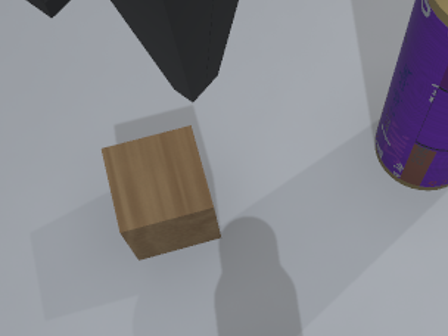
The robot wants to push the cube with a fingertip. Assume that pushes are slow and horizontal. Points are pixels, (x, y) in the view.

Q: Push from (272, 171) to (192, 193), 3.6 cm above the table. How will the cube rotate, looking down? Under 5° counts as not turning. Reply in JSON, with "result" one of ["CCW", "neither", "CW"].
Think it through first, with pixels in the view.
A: In the view, it goes mostly left.
The center of mass is at (164, 195). Projected to the push's height, it's at (159, 184).
The push's line passes below the center of mass.
Pushing left, below the center of mass, turns it clockwise.
Answer: {"result": "CW"}
